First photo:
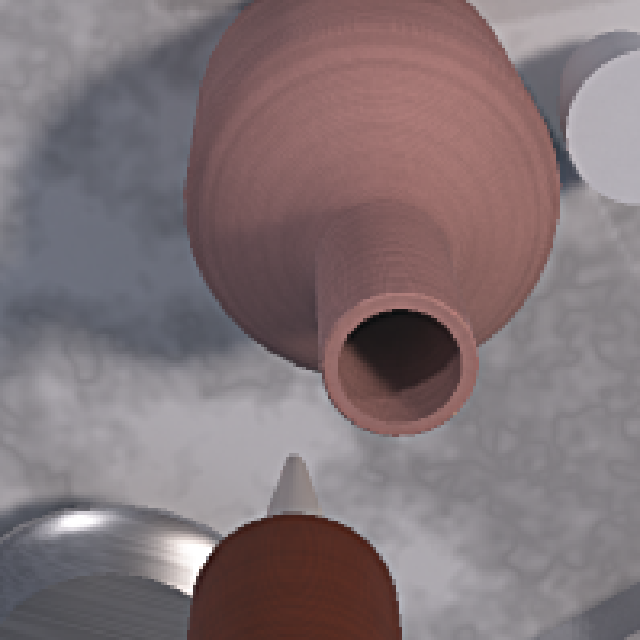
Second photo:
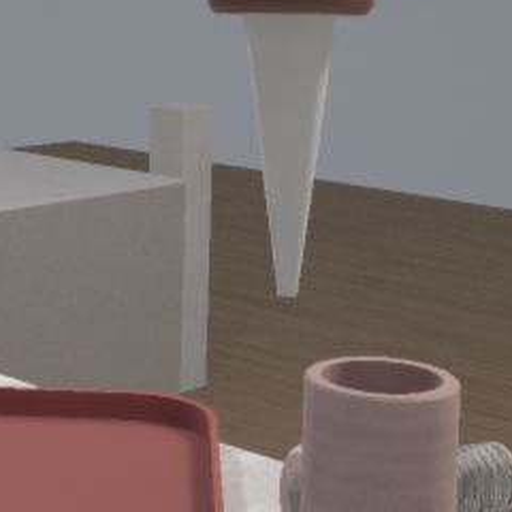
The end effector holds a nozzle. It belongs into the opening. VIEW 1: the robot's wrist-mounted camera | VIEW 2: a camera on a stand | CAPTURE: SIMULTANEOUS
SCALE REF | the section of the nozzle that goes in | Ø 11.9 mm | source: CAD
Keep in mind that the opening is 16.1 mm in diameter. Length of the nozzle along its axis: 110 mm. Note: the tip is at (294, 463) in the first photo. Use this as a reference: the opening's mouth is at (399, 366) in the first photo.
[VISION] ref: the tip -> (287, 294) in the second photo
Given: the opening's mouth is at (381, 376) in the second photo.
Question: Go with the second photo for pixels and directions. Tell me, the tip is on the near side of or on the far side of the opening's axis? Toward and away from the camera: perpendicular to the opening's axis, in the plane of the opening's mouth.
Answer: near side

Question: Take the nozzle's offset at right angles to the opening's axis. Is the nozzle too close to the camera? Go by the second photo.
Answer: Yes.

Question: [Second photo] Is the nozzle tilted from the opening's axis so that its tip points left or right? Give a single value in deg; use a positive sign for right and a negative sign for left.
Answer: 1

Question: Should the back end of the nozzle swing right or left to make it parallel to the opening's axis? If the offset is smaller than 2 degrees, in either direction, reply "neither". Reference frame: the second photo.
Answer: neither

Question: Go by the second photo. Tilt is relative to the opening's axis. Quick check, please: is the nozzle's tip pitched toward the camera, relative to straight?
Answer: Yes

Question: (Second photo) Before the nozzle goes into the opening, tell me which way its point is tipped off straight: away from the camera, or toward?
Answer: Toward
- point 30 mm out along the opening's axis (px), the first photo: (418, 477)
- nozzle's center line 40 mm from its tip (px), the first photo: (294, 624)
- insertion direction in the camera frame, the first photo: [0.00, -0.32, 0.95]
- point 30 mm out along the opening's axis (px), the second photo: (389, 152)
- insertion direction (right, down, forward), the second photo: [-0.02, 1.00, 0.05]
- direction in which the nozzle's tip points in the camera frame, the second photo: [-0.01, 1.00, -0.02]
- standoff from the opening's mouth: 12.4 mm
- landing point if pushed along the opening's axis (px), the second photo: (284, 390)
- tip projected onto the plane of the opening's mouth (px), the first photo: (293, 419)
